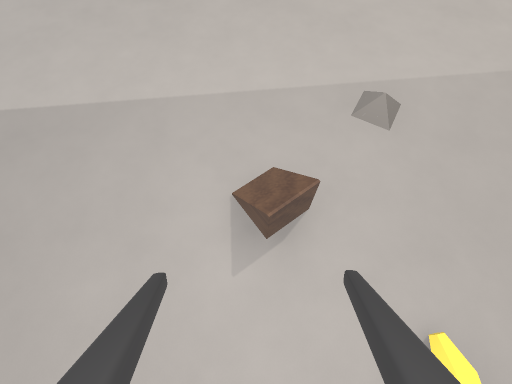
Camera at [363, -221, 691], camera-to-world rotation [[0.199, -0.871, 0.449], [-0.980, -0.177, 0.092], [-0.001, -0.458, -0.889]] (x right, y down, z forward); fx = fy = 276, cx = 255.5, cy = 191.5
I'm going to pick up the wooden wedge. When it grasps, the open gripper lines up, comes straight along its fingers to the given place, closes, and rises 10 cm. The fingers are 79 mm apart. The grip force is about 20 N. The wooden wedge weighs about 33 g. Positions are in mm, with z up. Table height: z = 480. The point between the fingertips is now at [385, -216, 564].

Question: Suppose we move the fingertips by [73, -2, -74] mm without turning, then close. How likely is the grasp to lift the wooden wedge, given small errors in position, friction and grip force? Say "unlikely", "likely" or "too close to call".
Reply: too close to call
